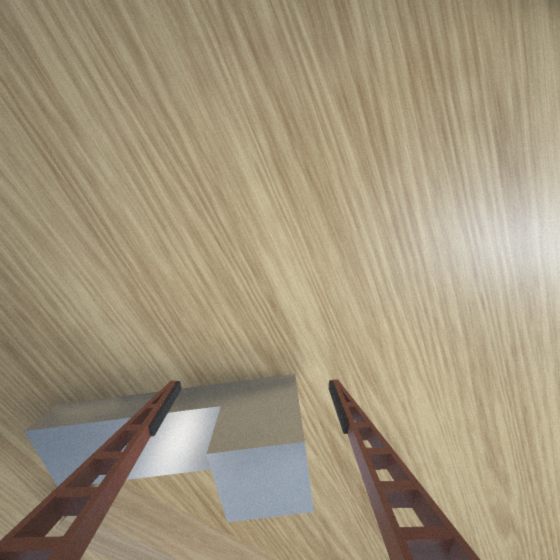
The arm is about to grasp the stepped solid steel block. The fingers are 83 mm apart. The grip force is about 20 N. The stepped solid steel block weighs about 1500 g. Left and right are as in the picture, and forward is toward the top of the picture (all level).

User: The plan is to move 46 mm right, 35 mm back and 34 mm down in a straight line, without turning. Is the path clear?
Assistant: No.
